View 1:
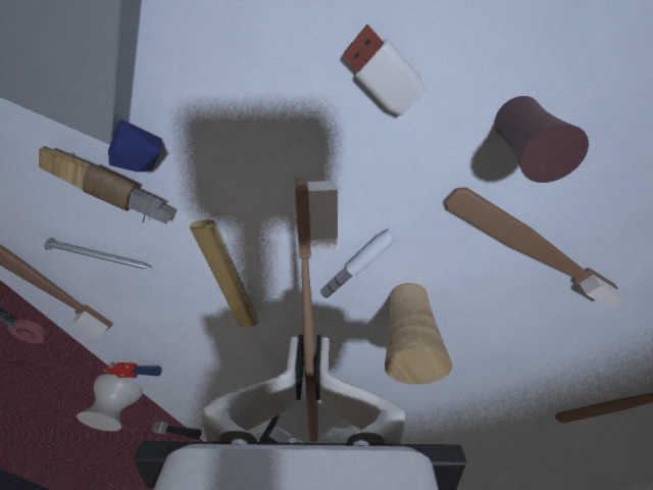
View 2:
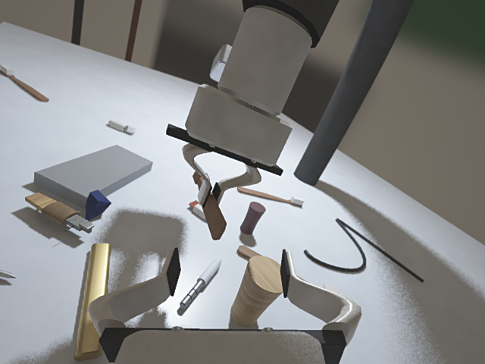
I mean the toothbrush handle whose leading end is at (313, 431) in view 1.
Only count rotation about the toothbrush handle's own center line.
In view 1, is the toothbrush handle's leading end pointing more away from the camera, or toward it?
Away

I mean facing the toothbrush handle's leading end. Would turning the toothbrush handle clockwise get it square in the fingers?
No

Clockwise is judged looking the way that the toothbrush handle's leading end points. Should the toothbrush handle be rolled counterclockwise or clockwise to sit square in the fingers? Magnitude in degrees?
7 degrees clockwise

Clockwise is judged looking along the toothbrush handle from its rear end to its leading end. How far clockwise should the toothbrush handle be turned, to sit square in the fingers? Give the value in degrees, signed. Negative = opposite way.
7

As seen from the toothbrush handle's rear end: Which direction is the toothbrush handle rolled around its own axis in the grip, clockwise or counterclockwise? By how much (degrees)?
7 degrees counterclockwise
